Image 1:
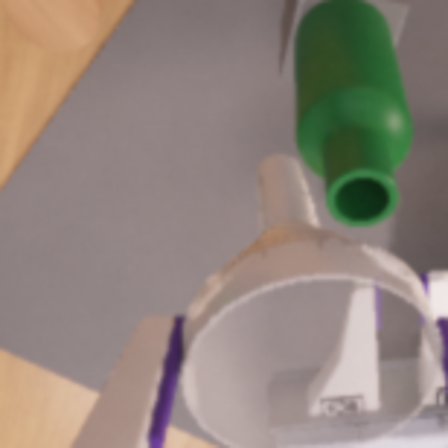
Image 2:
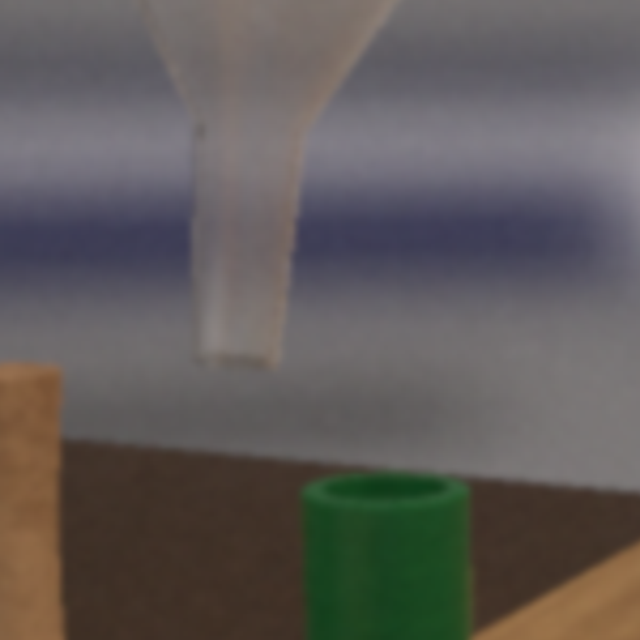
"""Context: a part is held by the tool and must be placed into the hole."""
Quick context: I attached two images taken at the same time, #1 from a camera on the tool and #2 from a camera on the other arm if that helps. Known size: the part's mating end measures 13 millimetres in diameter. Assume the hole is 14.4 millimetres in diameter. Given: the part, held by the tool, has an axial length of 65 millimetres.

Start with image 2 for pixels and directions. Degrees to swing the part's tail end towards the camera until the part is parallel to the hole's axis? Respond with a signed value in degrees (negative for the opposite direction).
+1

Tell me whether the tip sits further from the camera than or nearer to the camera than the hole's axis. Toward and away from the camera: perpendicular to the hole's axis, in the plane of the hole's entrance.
Further

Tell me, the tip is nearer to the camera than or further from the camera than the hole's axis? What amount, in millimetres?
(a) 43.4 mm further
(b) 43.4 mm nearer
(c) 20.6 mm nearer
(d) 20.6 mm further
d

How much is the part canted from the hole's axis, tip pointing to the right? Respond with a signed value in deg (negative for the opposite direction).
-6

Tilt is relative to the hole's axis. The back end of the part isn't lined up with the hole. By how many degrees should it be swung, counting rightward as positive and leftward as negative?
-6°

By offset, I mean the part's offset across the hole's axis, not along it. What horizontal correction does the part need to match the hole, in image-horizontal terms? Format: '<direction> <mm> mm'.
right 16.9 mm
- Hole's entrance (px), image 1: [362, 199]
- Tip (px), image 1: [279, 173]
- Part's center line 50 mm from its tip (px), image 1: [304, 318]
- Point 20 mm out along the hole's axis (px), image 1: [368, 249]
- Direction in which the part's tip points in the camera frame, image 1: [-0.13, -0.60, 0.79]
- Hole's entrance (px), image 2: [385, 487]
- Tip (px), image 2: [234, 363]
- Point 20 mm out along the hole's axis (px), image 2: [380, 307]
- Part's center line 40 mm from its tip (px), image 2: [257, 22]
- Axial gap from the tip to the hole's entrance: 11.7 mm
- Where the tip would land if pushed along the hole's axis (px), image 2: [238, 458]
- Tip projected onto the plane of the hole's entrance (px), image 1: [279, 146]

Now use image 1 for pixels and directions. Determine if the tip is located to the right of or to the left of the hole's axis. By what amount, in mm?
Left, 19.9 mm

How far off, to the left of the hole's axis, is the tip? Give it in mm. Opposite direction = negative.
+19.9

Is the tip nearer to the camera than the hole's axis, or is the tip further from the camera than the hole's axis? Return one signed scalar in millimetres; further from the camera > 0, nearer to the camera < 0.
-17.8

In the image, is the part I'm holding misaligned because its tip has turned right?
No

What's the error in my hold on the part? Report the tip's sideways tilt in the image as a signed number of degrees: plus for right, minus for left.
-6°
